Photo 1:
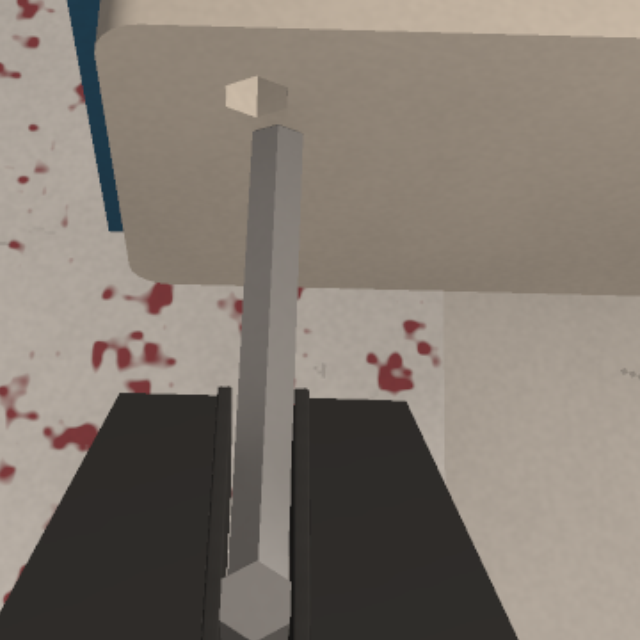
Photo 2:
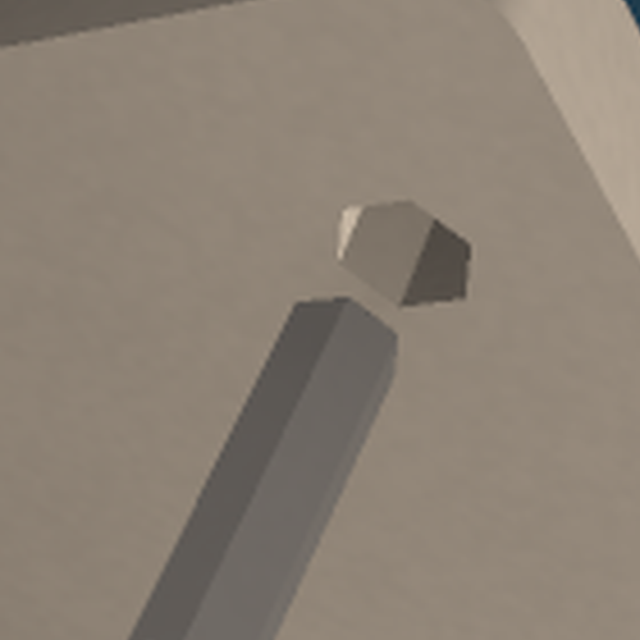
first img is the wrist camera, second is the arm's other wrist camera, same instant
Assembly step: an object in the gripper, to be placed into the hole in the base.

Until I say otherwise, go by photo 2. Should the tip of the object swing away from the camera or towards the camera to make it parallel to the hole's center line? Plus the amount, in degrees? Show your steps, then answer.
If it were straight, the object would be seen about 48° from end-on
It's seen about 49° from end-on
Its back end leans 49 - 48 = 1° away from the camera, so its tip points towards the camera
=> 1° away
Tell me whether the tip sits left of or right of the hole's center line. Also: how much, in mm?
0.7 mm left
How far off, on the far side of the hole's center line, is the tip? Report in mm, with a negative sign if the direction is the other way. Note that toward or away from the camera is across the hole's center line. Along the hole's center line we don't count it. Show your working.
Photo 2: tip at (347, 334), hole at (404, 254)
Photo 1: tip at (277, 137), hole at (256, 97)
Let g be the gap along the axis, d the offset away from photo 2's camera, and s the offset to the right in photo 2
s ≈ -0.7 mm
In photo 2 it looks 3.2 mm out along the axis: 0.73 g + 0.69 d = 3.2
In photo 1 it looks 1.6 mm across the axis (right is positive): 0.76 d + 0.65 s = 1.6
Solving: g = 1.8 mm, d = 2.7 mm
=> 2.7
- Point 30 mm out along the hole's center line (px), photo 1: (241, 513)
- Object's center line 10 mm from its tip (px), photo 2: (242, 555)
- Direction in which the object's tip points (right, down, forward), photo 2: [0.41, -0.55, 0.73]
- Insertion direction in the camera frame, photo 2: [0.38, -0.56, 0.74]
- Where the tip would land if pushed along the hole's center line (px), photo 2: (362, 297)
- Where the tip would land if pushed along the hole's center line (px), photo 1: (278, 116)
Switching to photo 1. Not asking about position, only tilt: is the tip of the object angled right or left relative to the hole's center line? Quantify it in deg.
1° right
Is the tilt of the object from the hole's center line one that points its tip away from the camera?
No
